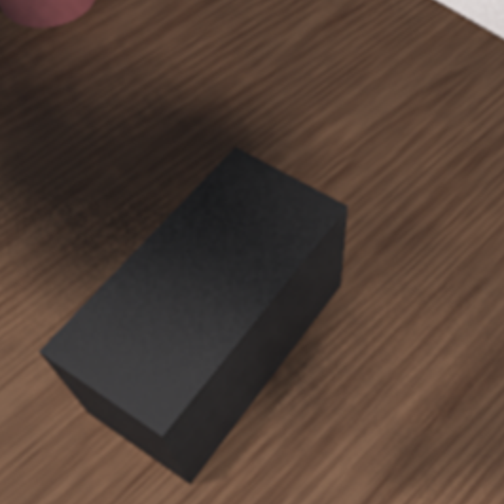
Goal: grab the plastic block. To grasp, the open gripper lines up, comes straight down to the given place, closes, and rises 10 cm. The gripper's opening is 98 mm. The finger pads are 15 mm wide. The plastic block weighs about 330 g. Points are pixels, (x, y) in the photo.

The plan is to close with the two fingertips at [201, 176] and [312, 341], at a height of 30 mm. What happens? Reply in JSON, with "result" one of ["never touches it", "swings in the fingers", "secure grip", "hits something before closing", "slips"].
{"result": "swings in the fingers"}
